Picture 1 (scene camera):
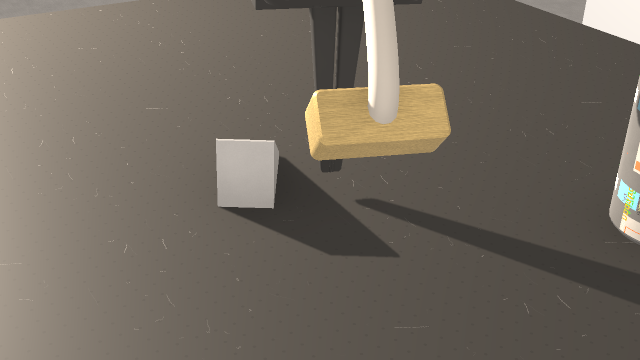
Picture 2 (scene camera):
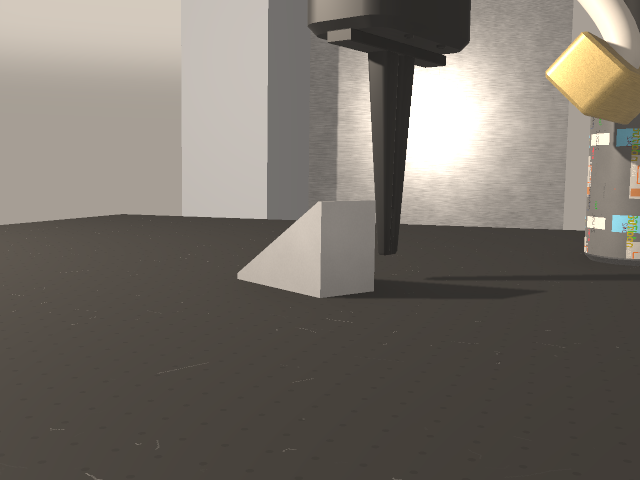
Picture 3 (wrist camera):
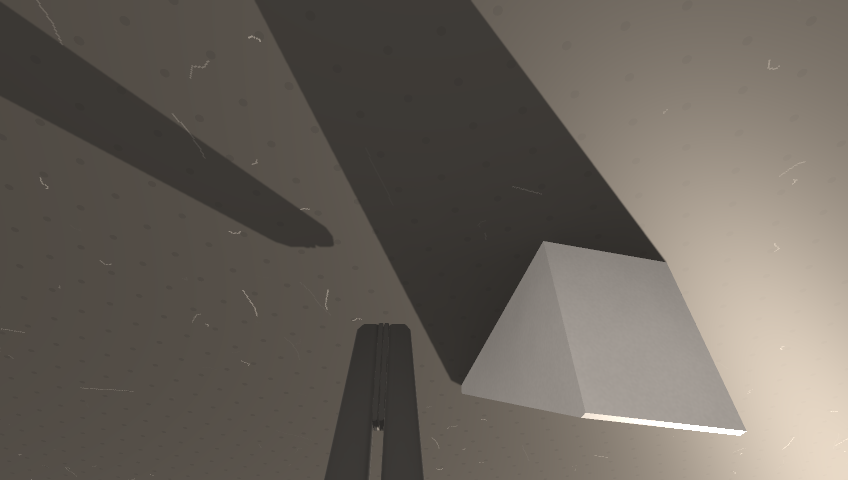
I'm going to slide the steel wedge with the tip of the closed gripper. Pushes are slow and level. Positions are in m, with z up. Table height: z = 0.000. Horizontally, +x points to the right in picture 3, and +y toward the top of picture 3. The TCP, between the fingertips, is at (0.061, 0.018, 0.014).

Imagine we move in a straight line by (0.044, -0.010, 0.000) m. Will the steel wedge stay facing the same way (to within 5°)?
Yes

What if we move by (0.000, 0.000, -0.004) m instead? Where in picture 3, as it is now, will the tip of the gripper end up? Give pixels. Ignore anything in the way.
(385, 316)

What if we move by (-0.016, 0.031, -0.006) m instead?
(303, 222)
